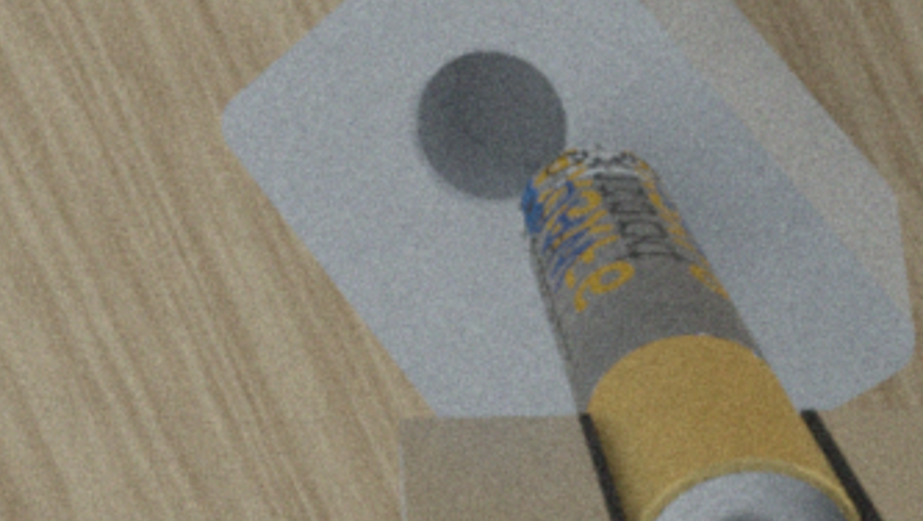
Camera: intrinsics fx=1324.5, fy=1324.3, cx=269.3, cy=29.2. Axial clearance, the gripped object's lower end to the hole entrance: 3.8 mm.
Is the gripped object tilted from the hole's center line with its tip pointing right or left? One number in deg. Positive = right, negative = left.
-20

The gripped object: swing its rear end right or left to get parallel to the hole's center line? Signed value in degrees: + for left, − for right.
+20
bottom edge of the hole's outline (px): [486, 201]
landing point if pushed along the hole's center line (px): [598, 200]
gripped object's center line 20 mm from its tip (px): [638, 315]
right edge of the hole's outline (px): [566, 135]
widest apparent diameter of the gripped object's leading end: 149 px
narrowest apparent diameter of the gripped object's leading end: 133 px

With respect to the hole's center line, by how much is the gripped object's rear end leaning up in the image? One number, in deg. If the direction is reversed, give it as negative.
-7

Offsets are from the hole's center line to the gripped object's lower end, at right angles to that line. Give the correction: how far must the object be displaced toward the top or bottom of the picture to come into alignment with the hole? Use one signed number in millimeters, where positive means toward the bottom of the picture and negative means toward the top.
-6.4 mm

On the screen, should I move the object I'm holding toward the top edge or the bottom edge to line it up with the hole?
top
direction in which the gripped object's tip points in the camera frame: [0.04, -0.30, 0.95]
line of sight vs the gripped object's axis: 27 deg
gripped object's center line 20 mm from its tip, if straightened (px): [551, 279]
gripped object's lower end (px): [592, 211]

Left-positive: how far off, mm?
-11.3 mm

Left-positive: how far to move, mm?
11.3 mm
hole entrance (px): [488, 127]
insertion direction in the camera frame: [0.39, -0.16, 0.91]
